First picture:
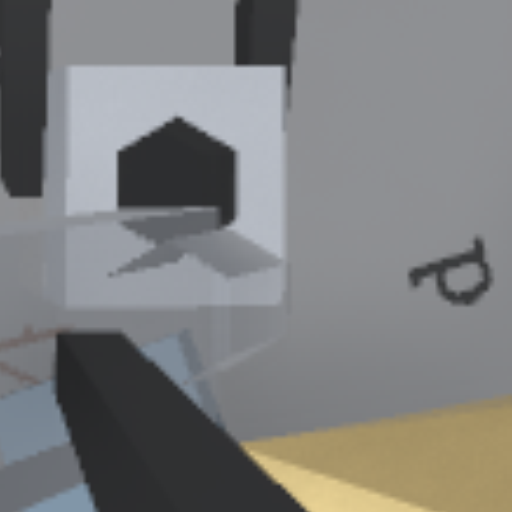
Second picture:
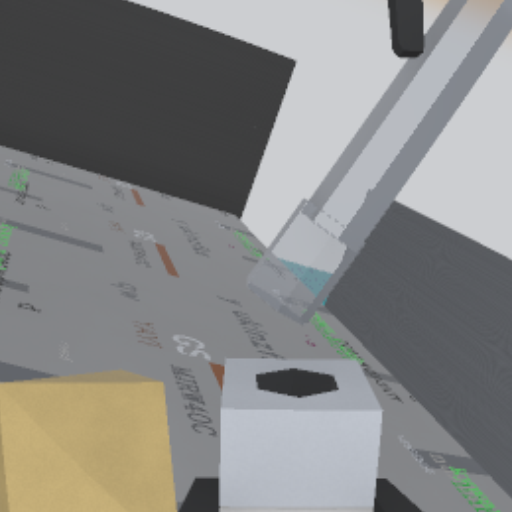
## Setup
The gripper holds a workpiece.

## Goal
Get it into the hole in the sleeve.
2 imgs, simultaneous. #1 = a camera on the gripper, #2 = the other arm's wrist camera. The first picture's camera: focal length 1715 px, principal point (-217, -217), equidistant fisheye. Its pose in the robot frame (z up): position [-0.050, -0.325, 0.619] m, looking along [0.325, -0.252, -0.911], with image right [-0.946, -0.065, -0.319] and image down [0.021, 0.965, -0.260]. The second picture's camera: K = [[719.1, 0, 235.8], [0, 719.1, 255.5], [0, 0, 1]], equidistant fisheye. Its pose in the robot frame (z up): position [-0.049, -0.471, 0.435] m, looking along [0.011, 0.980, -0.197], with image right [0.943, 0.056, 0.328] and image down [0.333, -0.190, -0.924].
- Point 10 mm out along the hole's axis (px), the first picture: (193, 187)
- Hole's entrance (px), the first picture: (177, 186)
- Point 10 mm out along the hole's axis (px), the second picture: (298, 335)
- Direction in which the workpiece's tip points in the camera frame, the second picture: [-0.58, 0.81, 0.11]
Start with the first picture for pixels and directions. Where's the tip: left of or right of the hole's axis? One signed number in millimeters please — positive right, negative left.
+4
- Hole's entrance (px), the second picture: (296, 382)
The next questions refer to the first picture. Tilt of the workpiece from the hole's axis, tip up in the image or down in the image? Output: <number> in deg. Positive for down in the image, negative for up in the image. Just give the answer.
0
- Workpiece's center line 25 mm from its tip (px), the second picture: (340, 210)
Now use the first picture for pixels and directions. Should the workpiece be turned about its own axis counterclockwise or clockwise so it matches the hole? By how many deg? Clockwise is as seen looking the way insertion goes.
1° clockwise
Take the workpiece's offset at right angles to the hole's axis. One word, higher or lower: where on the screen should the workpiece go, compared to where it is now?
higher
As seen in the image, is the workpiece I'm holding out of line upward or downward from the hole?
downward
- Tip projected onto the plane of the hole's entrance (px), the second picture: (272, 361)
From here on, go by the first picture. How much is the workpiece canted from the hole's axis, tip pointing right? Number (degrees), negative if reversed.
+34
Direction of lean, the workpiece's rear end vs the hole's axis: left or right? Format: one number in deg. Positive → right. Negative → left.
-34
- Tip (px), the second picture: (274, 302)
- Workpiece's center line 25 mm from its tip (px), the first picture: (158, 318)
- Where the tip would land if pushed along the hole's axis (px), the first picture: (207, 289)
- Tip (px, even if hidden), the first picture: (232, 297)
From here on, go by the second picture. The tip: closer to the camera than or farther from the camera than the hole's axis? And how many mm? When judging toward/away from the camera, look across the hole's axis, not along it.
14 mm farther
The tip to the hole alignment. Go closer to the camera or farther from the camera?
Closer
